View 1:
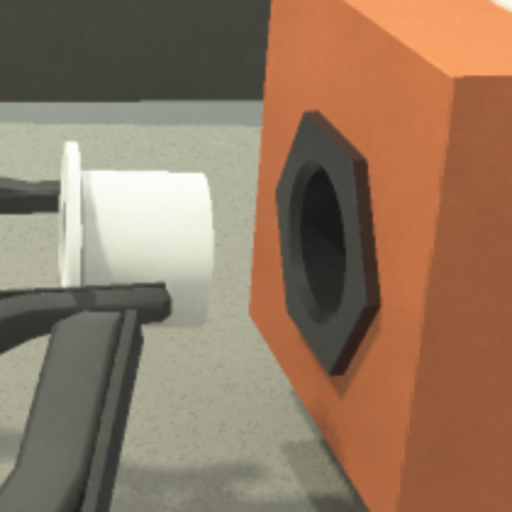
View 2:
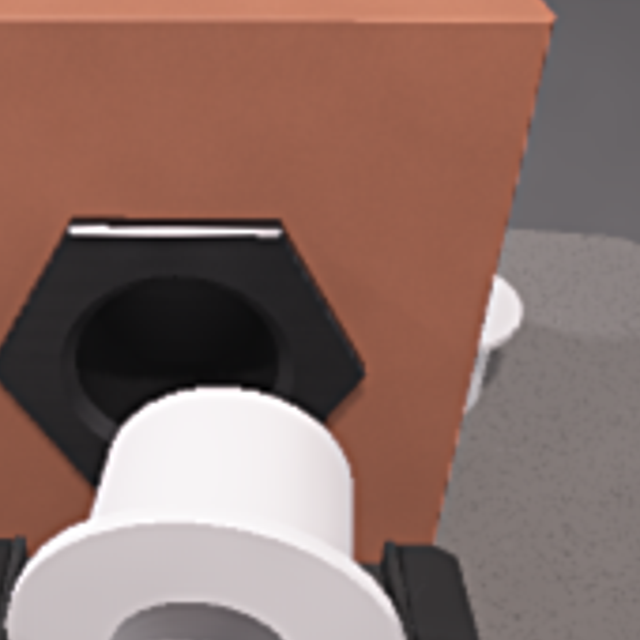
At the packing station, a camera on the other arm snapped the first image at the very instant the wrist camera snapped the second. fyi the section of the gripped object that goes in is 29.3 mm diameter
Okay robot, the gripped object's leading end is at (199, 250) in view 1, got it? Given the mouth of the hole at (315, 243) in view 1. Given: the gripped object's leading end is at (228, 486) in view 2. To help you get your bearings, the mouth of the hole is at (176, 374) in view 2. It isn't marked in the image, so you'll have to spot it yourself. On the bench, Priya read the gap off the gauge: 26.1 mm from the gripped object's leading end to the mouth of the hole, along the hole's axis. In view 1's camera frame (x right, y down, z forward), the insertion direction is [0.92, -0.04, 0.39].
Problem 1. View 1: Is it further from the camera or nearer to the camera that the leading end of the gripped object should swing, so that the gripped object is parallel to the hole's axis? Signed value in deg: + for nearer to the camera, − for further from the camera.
-5

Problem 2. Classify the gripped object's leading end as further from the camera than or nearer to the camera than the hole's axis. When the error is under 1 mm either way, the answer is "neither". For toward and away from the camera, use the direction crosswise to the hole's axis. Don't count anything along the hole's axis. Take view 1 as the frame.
Nearer

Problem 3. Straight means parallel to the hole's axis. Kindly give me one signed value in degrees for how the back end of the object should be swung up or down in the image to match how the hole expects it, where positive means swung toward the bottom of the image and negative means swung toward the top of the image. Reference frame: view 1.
+4°

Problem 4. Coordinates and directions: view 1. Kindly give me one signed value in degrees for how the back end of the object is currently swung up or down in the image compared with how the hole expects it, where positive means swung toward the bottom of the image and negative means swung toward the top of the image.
-4°
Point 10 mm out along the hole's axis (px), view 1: (268, 246)
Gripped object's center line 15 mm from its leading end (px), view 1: (120, 249)
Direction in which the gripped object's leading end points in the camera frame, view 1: [0.95, 0.03, 0.30]
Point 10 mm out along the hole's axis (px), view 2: (174, 420)
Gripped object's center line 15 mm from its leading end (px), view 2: (214, 581)
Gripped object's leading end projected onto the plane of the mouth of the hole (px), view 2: (226, 354)
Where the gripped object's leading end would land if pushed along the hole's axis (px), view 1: (329, 240)

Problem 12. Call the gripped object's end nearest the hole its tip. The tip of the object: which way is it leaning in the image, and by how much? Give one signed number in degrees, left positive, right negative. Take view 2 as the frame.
-6°

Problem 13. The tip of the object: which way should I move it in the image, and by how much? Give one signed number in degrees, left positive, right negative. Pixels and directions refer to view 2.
6°
